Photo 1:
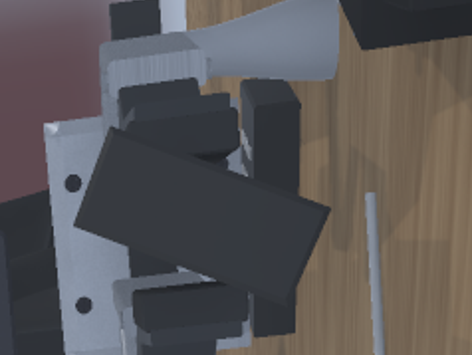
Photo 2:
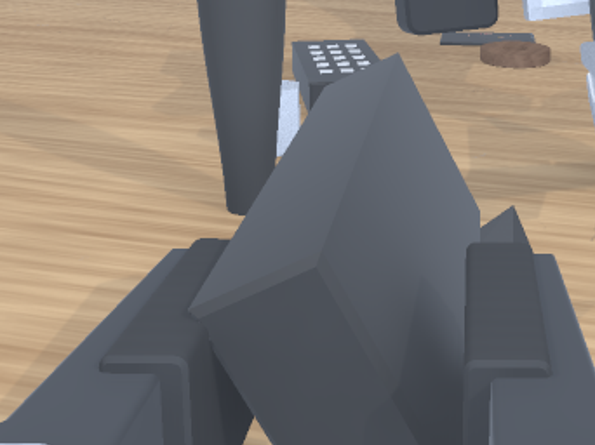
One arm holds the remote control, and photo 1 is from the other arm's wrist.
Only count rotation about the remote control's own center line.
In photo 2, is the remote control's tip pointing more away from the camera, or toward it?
Away

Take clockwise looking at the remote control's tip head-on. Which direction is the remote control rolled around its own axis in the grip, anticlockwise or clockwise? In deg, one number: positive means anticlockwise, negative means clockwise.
-27
